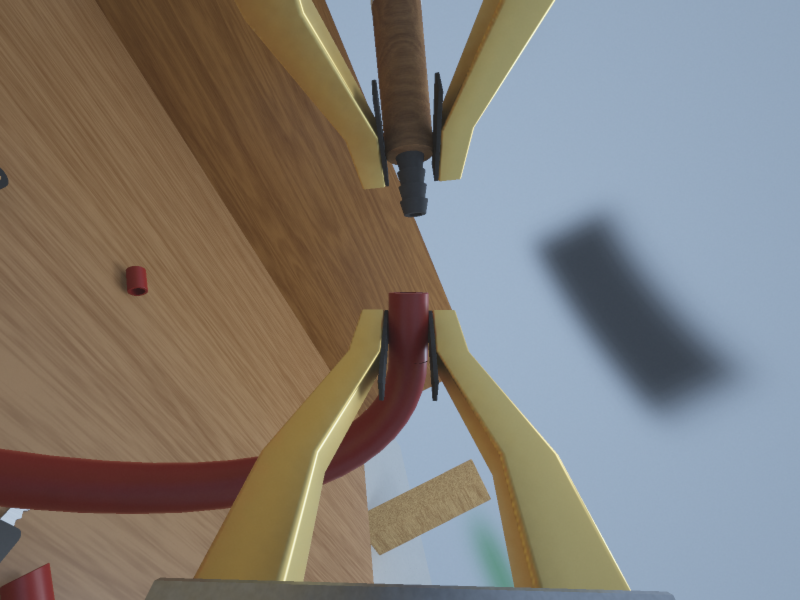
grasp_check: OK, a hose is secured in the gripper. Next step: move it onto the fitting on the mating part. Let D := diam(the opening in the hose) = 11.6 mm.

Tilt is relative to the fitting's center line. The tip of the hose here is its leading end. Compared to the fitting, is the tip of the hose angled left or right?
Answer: Right.
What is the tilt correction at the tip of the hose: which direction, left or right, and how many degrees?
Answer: Left, 5°
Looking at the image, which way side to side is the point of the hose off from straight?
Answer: Right
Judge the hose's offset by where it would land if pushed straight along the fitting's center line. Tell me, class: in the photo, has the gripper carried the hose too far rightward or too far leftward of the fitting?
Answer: It has carried it too far leftward.
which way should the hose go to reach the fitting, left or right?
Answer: right
